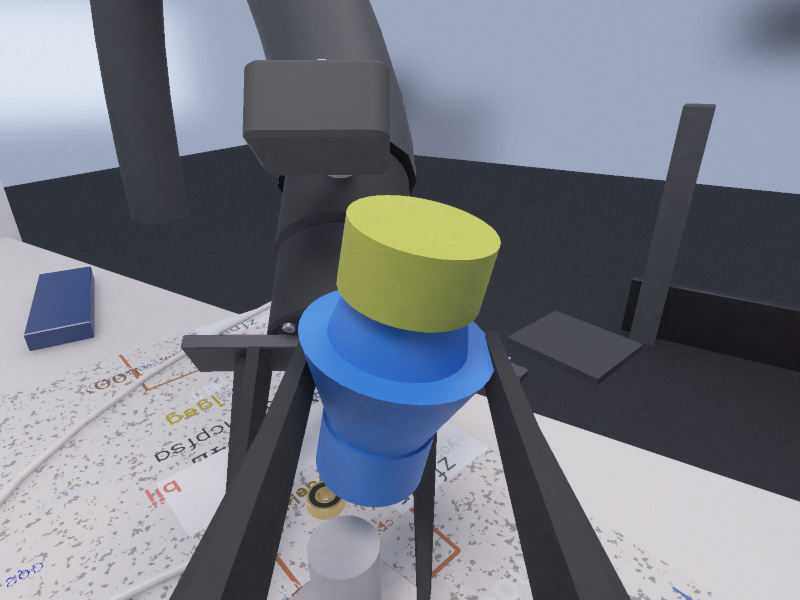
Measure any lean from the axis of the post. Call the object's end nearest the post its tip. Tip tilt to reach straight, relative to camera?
6° toward the camera.

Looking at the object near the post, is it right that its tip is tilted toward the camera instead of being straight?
No

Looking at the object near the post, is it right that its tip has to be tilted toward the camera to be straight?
Yes

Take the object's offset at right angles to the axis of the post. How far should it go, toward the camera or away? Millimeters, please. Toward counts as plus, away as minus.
+12 mm

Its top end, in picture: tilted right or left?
right

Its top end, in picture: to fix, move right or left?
left

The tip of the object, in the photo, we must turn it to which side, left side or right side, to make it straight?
right

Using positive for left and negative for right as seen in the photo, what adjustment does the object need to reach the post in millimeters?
+9 mm
